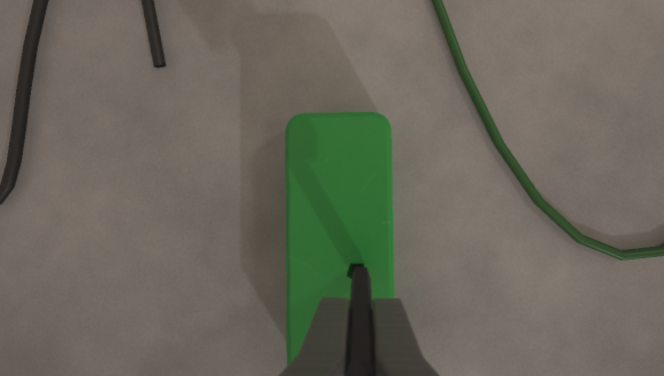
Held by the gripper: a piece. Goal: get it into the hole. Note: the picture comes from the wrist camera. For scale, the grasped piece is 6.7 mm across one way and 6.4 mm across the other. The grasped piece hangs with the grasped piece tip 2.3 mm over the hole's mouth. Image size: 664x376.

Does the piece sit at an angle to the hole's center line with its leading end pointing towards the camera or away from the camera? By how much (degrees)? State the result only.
0 deg
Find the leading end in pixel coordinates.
(361, 275)
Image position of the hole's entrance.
(356, 272)
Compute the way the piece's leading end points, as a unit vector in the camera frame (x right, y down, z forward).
[0.02, 0.02, 1.00]
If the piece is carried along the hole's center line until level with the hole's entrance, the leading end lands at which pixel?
(361, 272)
